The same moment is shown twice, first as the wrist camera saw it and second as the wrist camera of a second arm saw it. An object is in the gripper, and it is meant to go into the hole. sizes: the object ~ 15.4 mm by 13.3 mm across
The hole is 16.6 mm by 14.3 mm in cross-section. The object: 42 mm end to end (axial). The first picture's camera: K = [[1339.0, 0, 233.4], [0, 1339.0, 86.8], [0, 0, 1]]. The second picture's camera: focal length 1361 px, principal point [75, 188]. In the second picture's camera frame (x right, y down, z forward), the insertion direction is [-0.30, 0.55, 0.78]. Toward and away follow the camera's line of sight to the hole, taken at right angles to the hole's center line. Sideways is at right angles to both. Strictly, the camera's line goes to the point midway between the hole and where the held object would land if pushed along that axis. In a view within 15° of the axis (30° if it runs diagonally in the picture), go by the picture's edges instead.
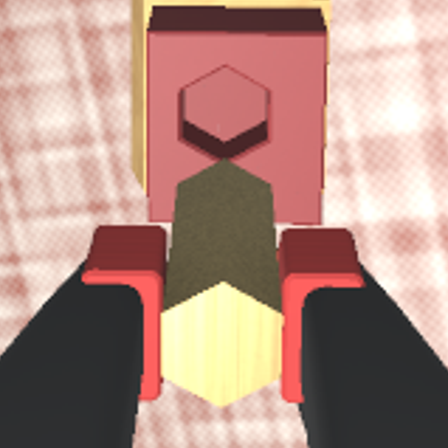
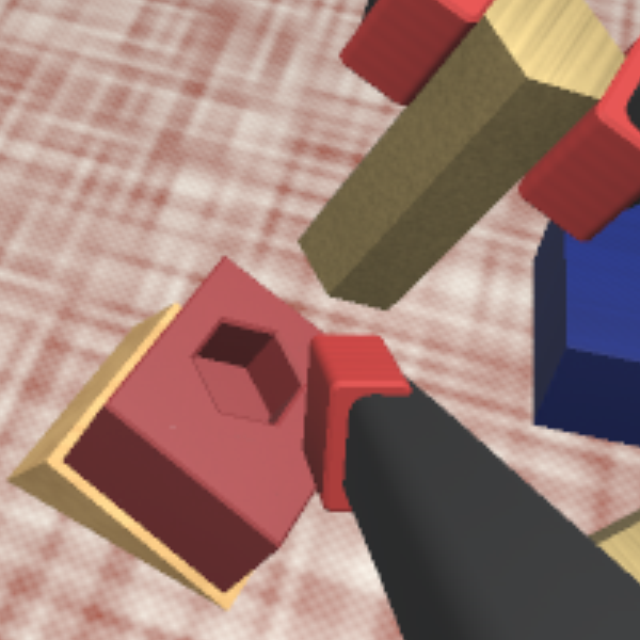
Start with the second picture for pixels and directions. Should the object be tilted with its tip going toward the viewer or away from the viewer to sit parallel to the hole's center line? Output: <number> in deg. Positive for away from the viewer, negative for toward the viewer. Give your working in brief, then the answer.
If it were straight, the object would be seen about 43° from end-on
It's seen about 43° from end-on
Its tail end leans 43 - 43 = 0°
=> 0

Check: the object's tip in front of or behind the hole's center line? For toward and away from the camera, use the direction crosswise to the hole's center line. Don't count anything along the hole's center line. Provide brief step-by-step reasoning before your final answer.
The second picture: tip at [356, 256], hole at [249, 370]
The first picture: tip at [224, 209], hole at [225, 116]
Let g be the gap along the axis, d the offset away from the second picture's camera, and s the offset to the right in the second picture
s ≈ 0.3 mm
In the second picture it looks 18.7 mm out along the axis: 0.59 g + 0.8 d = 18.7
In the first picture it looks 13.2 mm out along the axis: 0.29 g - 0.95 d + 0.08 s = 13.2
Solving: g = 35.7 mm, d = -3.0 mm
=> in front
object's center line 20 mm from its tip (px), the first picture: [223, 267]
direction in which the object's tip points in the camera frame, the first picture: [0.00, -0.27, 0.96]
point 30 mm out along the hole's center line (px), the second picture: [345, 264]
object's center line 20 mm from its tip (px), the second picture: [440, 163]
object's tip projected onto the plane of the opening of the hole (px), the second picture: [240, 384]
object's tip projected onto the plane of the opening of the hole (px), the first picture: [225, 132]

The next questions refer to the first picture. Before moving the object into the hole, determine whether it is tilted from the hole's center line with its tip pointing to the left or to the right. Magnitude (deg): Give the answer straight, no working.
0°
